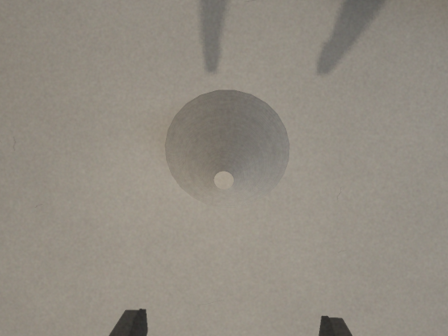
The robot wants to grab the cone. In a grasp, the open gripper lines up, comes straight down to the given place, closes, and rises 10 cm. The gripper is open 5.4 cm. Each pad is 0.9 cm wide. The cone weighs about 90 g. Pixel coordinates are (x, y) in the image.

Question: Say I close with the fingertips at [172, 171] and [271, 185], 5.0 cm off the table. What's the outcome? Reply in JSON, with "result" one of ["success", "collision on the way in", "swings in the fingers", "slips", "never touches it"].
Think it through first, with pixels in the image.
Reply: Way in: clear.
Between the pads: nothing. They close 0.4 cm short of it.
Answer: {"result": "never touches it"}
